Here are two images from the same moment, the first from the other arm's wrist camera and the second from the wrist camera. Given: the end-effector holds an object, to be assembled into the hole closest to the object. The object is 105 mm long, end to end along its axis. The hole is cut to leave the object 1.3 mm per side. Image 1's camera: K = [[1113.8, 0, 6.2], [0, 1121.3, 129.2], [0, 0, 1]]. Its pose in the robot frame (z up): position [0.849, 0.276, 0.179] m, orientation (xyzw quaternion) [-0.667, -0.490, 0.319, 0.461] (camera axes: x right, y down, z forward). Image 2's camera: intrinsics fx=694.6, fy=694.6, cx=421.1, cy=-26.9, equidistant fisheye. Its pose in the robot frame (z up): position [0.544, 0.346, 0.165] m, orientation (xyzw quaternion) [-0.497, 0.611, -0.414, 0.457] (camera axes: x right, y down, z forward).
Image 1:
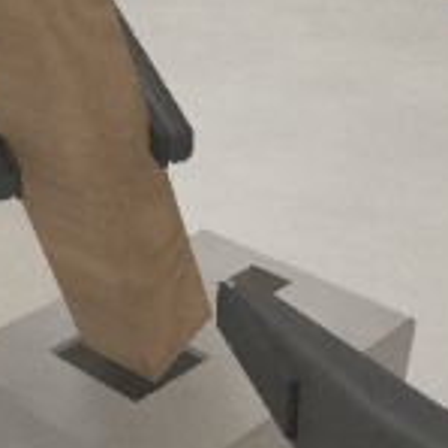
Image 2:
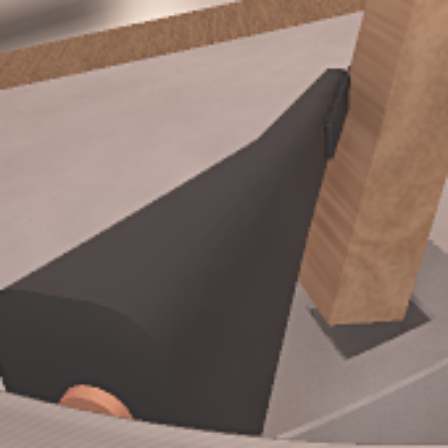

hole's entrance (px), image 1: (129, 353)
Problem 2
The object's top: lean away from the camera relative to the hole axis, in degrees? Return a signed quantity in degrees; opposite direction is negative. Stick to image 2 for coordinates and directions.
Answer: 6
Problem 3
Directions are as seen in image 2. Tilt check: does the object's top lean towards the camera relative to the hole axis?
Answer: no
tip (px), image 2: (348, 301)
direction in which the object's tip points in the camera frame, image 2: [-0.26, 0.97, 0.05]
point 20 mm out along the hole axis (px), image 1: (136, 266)
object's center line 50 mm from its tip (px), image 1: (80, 151)
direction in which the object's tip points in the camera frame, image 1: [0.32, 0.74, 0.59]
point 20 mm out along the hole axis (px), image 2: (351, 247)
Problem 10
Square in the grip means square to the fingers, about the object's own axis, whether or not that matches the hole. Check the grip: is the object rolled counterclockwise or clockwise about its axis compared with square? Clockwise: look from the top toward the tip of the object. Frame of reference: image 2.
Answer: counterclockwise
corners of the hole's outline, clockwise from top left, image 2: (309, 306), (387, 273), (431, 317), (346, 356)
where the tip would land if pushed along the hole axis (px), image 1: (146, 350)
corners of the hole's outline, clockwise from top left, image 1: (54, 350), (124, 313), (205, 356), (135, 398)
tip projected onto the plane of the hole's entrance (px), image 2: (352, 315)
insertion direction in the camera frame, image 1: [-0.03, 0.93, 0.37]
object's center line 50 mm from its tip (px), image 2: (401, 106)
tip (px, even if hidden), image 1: (148, 332)
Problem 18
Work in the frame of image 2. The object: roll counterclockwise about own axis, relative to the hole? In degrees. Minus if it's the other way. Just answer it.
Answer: 0
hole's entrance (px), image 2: (368, 312)
